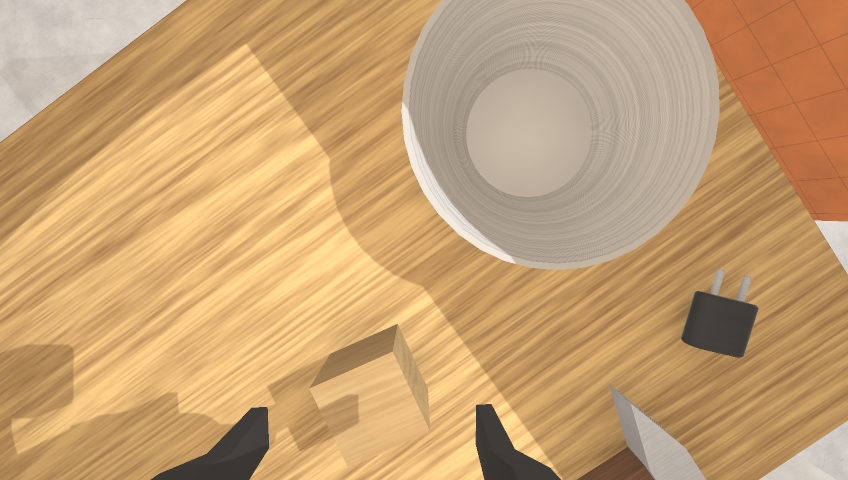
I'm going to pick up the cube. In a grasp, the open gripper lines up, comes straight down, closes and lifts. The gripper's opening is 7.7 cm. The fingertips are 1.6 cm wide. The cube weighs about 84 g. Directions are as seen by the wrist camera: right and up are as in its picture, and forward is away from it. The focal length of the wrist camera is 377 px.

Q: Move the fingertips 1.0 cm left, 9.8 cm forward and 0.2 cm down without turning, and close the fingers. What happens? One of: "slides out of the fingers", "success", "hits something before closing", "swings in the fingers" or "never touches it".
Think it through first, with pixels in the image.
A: Open fingertips: [317, 353] and [439, 352]
Their height above the table: 2.7 cm
Way in: clear.
The fingers overlap it by 2.5 cm from their tips.
They meet a corner or a slope.
That's too steep for friction to hold.
Answer: slides out of the fingers
